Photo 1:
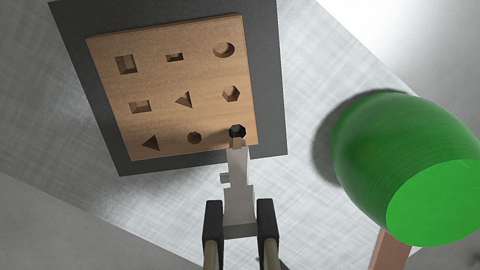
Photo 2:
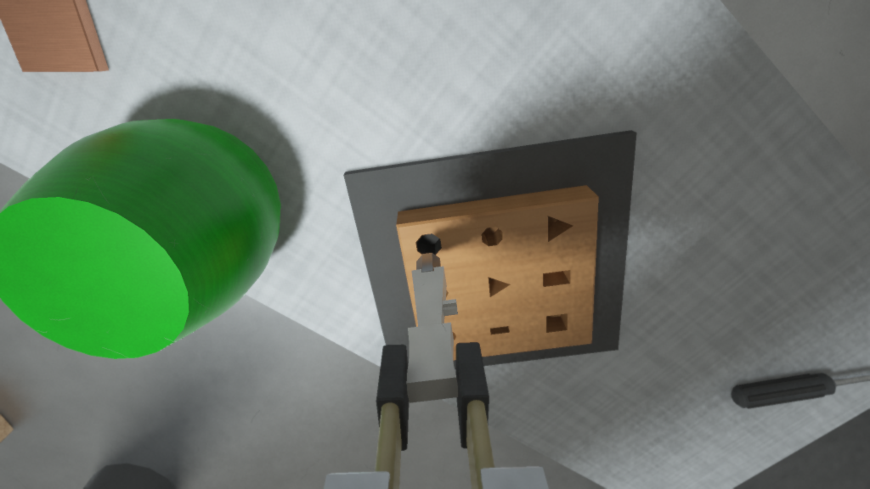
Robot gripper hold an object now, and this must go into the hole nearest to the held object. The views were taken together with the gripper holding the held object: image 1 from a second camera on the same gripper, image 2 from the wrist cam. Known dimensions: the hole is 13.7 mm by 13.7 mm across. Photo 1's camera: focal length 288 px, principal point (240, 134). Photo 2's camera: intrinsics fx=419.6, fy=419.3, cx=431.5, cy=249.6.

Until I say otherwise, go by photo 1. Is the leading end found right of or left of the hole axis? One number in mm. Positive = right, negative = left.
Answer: 0.2
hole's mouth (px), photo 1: (237, 132)
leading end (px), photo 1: (237, 143)
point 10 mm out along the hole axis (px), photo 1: (237, 138)
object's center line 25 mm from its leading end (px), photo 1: (238, 162)
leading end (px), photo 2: (428, 263)
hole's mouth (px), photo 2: (428, 245)
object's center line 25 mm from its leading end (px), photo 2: (429, 290)
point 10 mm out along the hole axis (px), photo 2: (428, 253)
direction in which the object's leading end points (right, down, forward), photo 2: [-0.02, -0.46, 0.89]
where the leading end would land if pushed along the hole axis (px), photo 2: (428, 245)
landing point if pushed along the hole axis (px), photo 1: (237, 131)
